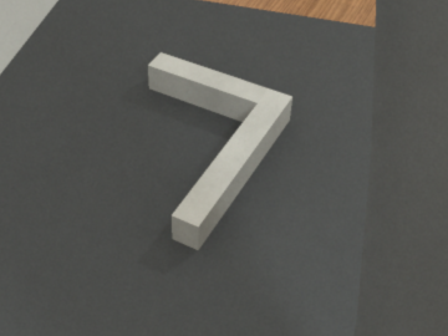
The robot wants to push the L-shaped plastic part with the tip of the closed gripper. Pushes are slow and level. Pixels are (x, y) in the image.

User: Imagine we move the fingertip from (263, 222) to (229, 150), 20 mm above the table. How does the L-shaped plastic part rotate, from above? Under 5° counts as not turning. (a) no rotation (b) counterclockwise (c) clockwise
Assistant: c
